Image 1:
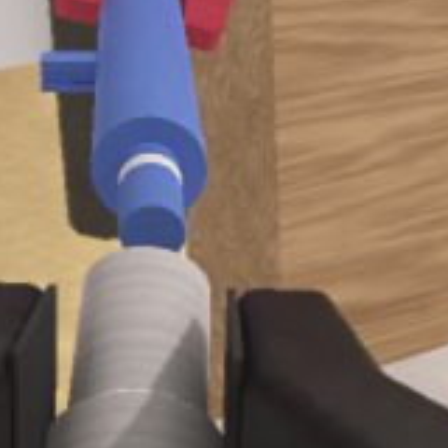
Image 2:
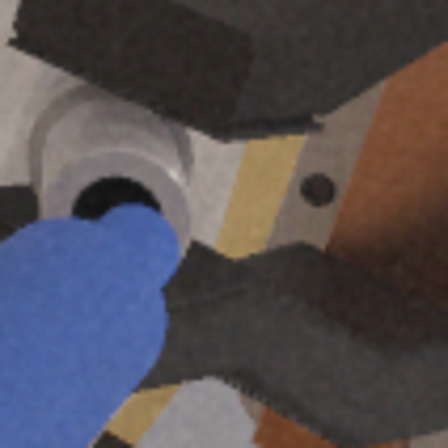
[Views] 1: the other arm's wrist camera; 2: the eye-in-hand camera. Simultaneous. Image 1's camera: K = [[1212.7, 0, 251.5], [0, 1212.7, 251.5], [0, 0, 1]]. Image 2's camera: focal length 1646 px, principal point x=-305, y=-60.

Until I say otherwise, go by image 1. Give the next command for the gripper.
Tilt the gripped piece's back end 3 degrees to the right and 18 degrees nearer to the camera, pivoting on its tip. Shift the gripped piece 1.4 mm further from the camera. Then slide it straight in.
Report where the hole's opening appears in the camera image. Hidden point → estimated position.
x=146, y=290
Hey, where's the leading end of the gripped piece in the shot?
x=152, y=234
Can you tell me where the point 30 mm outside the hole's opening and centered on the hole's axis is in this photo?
x=158, y=108
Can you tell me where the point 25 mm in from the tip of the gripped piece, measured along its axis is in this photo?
x=147, y=146
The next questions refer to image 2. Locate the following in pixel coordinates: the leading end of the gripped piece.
x=137, y=245
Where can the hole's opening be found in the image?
x=116, y=219
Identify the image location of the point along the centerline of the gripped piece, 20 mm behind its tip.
x=62, y=319
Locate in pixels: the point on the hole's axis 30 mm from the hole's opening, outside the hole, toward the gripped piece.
x=133, y=350
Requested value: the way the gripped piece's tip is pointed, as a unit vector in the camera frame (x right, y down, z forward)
[0.50, -0.11, 0.86]
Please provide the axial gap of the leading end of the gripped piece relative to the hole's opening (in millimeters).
6.7
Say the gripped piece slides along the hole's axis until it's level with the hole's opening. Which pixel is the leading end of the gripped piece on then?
x=133, y=221
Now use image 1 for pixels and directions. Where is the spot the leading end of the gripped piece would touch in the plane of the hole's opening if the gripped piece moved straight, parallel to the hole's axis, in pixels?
x=149, y=280
